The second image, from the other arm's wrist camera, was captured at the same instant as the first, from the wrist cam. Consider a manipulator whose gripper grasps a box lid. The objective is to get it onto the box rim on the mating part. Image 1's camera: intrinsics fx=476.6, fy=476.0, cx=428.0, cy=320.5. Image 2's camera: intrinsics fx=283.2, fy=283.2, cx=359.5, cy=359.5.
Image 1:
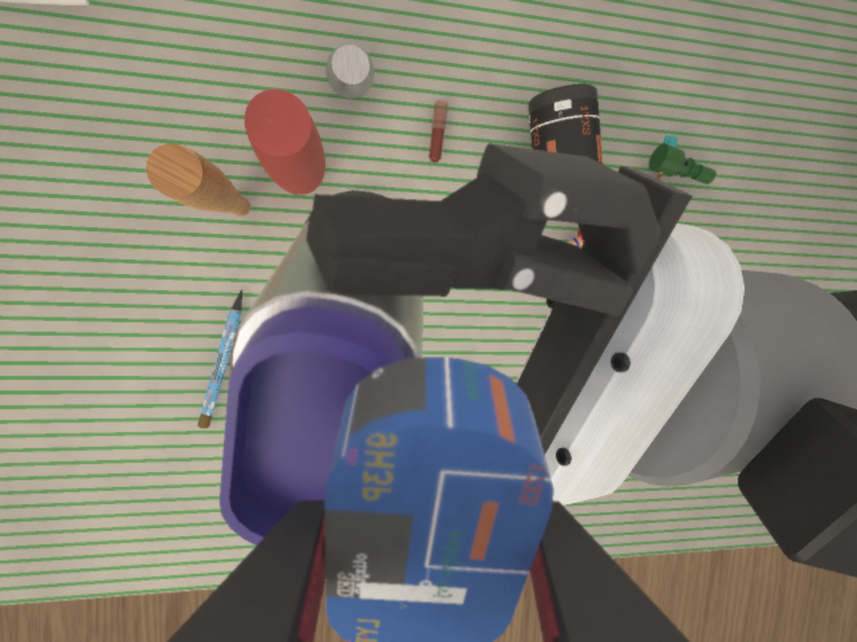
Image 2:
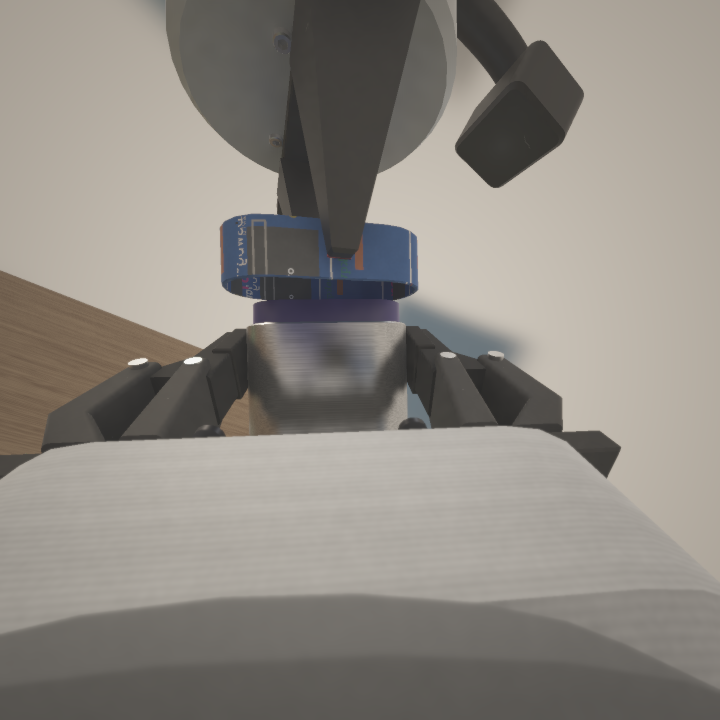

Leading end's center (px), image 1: (428, 487)
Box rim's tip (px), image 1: (305, 463)
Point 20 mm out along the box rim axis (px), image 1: (276, 567)
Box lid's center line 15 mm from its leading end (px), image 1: (428, 562)
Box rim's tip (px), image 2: (327, 306)
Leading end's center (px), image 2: (325, 292)
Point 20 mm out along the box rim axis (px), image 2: (326, 256)
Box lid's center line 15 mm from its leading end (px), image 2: (324, 245)
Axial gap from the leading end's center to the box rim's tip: 0.0005 m
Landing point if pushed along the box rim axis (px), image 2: (325, 293)
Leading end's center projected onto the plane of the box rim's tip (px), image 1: (428, 484)
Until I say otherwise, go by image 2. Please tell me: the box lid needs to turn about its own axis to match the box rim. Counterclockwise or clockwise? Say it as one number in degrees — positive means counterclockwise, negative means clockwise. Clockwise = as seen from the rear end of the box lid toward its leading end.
-10
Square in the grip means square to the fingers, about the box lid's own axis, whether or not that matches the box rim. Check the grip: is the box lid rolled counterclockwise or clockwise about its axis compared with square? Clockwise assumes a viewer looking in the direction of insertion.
Clockwise
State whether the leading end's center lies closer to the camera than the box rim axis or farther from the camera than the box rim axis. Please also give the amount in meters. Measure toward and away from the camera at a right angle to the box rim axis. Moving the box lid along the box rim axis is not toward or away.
Closer, 0.0232 m
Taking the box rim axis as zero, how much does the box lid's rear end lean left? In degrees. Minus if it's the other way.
0
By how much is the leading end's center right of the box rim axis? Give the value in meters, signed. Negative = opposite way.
-0.0007
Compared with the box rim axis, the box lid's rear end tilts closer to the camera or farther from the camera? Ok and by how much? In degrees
0 degrees
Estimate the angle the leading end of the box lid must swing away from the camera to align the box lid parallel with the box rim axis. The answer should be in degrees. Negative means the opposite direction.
0
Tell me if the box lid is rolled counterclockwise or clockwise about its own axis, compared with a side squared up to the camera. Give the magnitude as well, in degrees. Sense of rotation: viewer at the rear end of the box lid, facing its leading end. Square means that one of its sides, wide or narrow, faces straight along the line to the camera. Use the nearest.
Counterclockwise, 7 degrees
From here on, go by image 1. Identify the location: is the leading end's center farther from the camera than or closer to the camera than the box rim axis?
Farther
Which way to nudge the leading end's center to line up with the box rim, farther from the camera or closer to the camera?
Closer
